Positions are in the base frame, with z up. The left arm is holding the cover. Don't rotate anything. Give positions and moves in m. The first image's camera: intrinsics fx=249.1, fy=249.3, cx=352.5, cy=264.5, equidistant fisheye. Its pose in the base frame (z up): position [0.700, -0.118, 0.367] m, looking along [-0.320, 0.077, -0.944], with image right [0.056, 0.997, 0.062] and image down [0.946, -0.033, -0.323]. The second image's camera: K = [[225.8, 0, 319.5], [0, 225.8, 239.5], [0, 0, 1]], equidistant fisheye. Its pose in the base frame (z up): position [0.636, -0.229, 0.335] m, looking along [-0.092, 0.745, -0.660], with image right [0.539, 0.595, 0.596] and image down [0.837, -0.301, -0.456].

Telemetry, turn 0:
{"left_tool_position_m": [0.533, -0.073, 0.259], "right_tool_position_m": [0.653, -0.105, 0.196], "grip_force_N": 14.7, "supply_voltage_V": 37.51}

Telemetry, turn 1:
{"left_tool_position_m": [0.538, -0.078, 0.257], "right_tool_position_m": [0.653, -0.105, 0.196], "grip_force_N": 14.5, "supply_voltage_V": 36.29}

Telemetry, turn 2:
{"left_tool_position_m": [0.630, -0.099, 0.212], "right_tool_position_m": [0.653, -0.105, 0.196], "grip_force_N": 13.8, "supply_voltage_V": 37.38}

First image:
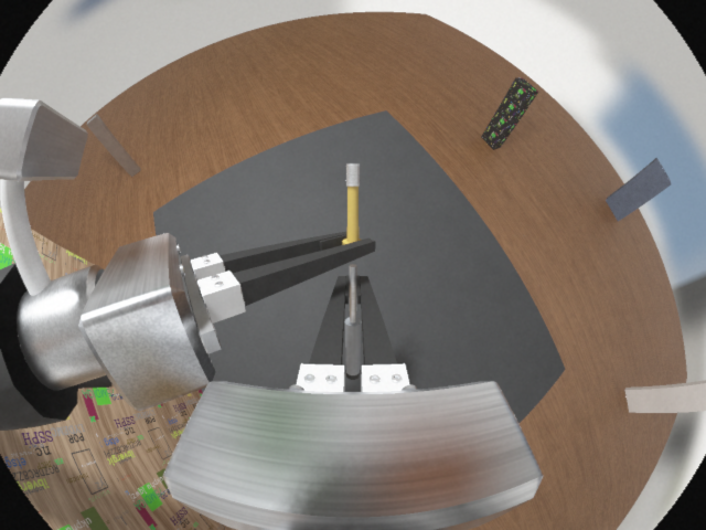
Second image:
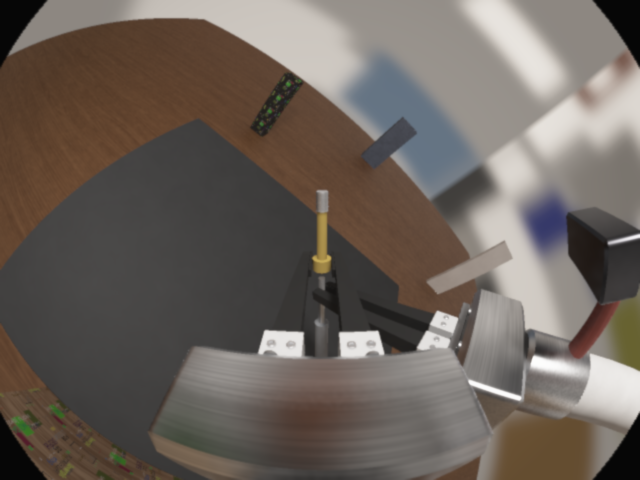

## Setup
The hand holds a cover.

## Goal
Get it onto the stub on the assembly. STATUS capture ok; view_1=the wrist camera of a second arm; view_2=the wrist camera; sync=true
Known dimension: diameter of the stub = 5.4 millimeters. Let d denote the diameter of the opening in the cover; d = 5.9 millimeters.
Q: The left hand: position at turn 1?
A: [0.538, -0.078, 0.257]
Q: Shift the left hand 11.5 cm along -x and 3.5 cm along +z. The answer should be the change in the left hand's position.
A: [-0.115, 0.000, 0.035]
